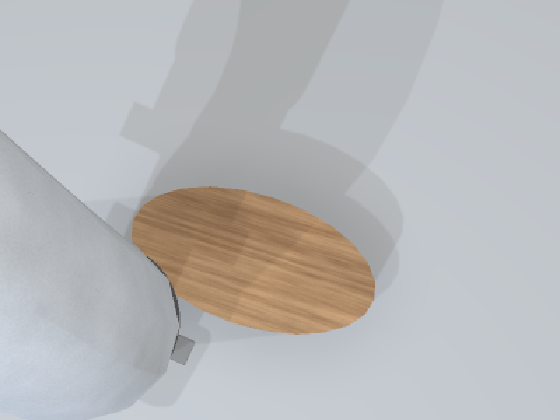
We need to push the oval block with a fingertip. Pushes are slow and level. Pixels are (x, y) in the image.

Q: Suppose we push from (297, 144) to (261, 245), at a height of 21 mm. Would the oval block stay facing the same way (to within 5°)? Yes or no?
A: Yes
